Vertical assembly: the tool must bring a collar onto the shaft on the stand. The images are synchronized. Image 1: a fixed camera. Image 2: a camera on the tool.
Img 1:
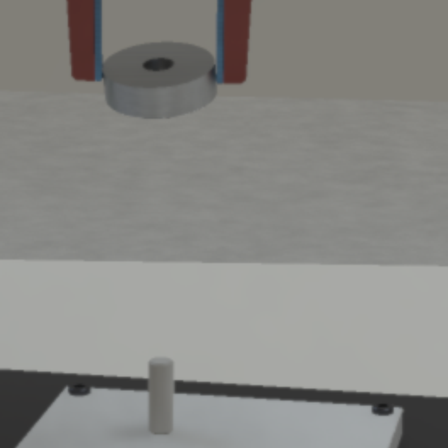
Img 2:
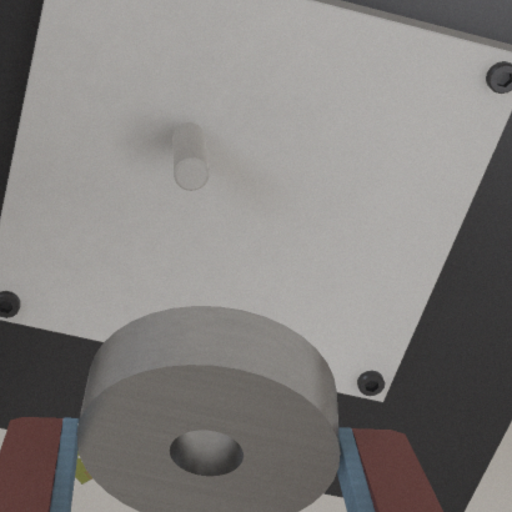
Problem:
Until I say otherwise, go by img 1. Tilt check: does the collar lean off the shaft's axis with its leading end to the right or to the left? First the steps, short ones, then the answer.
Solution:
Leading end at (161, 95)
10 mm back along its center line: (158, 62)
If it were straight, that would be at (161, 59)
The difference has a component of 3.3 px to the left
At about 3.63 px/mm, that's 3.3 / 3.63 = 0.9 mm
Its rear end leans asin(0.9 / 10) = 5° that way, so its leading end points to the right
=> Right
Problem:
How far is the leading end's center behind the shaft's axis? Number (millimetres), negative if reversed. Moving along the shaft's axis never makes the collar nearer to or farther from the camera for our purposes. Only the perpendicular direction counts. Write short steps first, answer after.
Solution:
Img 1: leading end at (161, 95), shaft at (161, 360)
Img 2: leading end at (211, 392), shaft at (191, 175)
Let g be the gap along the axis, d the offset away from img 1's camera, and s the offset to the right in img 1
s ≈ 0.0 mm
In img 1 it looks 74.5 mm out along the axis: 0.95 g + 0.3 d = 74.5
In img 2 it looks 27.5 mm out along the axis: 0.4 g - 0.91 d + 0.11 s = 27.5
Solving: g = 77.2 mm, d = 3.7 mm
=> 3.7
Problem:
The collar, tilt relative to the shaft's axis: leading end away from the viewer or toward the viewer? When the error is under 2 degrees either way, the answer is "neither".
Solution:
Away
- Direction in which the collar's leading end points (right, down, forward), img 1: [0.01, 0.86, 0.51]
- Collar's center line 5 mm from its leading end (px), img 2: (208, 424)
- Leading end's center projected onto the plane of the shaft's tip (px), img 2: (192, 160)
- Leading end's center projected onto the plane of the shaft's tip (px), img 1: (161, 356)
